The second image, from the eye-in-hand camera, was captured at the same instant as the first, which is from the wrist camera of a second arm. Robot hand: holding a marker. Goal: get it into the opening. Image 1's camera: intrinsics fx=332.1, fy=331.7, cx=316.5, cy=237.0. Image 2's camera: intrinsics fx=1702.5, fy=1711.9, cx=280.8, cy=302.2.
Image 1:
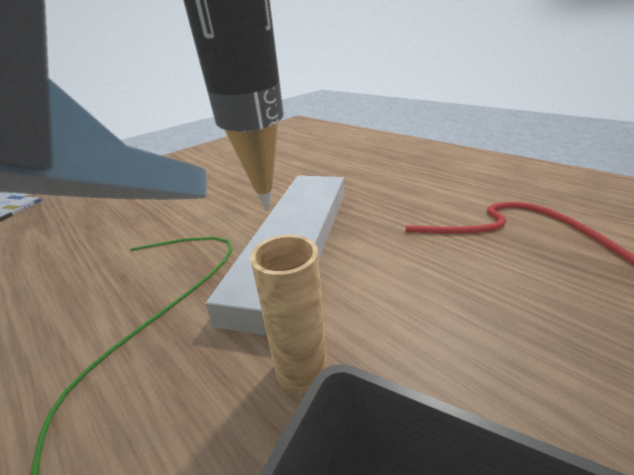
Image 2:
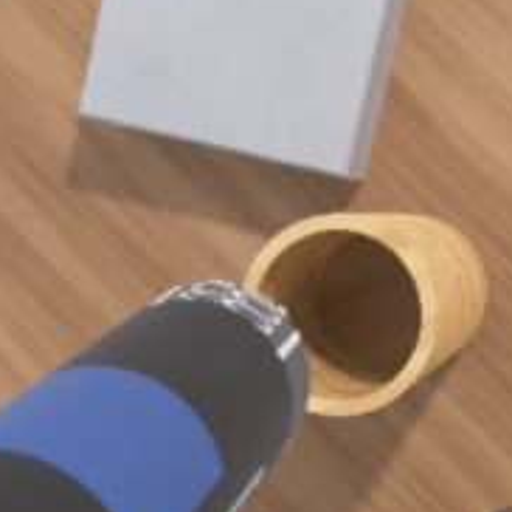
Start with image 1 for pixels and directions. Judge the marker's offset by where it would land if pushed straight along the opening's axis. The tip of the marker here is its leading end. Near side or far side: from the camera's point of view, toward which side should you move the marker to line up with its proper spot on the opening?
Near side

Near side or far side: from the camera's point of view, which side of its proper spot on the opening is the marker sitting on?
Far side

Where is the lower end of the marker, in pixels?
[267, 208]

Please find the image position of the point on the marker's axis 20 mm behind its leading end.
[256, 149]

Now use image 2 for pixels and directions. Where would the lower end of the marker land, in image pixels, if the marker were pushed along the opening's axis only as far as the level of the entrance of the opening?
[307, 305]

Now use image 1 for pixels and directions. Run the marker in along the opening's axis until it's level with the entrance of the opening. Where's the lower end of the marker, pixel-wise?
[274, 251]

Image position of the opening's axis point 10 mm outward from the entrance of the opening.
[280, 227]

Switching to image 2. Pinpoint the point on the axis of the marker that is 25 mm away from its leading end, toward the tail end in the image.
[223, 368]

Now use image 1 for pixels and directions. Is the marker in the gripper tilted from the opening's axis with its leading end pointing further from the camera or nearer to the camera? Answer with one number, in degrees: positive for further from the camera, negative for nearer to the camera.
8

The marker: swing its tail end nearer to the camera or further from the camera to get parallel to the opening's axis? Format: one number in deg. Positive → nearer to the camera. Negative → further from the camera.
-8

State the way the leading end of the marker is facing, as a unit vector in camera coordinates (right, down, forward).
[0.06, 0.75, 0.66]

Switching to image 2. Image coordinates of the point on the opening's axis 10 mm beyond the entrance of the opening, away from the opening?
[320, 320]

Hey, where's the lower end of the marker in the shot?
[277, 314]

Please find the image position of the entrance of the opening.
[337, 315]

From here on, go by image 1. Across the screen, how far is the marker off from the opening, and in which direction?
3.1 mm to the left

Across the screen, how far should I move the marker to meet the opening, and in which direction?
3.1 mm to the right

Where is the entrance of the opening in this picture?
[284, 252]
